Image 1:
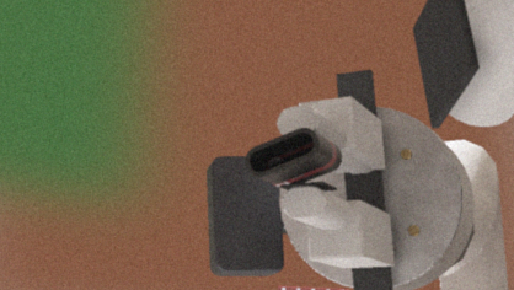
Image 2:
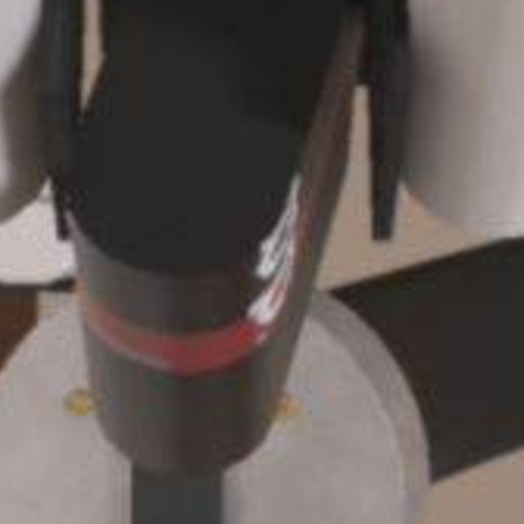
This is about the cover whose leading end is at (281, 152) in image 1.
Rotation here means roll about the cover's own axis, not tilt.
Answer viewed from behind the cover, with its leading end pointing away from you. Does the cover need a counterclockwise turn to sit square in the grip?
yes
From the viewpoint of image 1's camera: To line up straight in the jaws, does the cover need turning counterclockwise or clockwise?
clockwise
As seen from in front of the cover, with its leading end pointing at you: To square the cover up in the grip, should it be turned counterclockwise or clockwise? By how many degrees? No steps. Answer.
clockwise, 16 degrees
